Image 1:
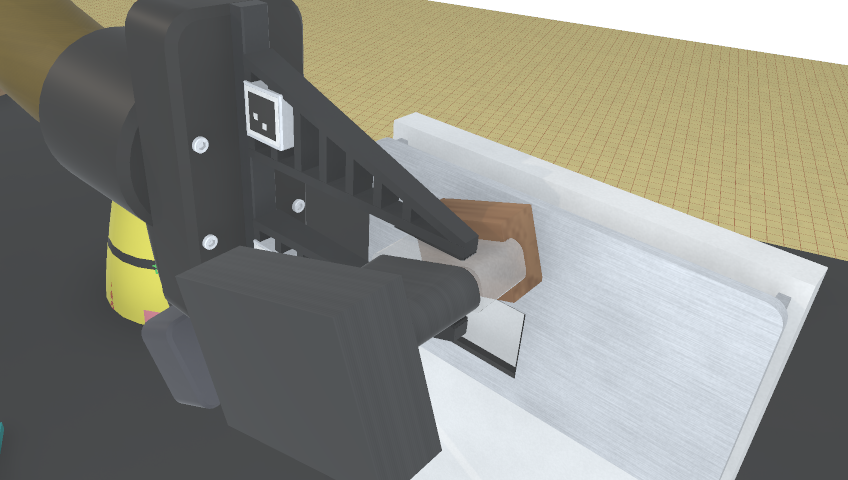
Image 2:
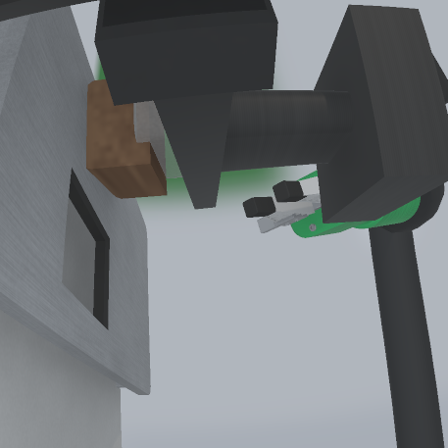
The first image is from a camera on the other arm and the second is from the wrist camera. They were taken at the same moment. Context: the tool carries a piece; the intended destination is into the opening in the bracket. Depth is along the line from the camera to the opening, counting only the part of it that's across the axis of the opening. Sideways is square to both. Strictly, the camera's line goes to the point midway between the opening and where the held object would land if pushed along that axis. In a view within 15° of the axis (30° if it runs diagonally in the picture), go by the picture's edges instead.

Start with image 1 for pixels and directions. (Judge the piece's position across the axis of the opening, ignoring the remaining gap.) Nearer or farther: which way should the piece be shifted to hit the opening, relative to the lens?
Farther

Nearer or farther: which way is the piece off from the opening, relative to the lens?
Nearer

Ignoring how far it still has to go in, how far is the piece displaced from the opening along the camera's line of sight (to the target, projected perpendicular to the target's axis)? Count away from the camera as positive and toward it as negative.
-29 mm

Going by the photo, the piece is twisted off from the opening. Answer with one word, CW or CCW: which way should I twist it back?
CW

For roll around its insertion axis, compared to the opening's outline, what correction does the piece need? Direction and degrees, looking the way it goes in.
Clockwise 18°

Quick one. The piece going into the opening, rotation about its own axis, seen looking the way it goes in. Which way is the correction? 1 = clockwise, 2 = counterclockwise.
1

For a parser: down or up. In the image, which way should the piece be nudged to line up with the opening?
down

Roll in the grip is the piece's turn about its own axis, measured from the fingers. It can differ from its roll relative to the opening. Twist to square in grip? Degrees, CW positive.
+18°

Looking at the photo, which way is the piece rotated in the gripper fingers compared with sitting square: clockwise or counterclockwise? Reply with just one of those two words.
counterclockwise

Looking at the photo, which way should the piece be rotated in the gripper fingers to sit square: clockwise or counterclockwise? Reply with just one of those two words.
clockwise
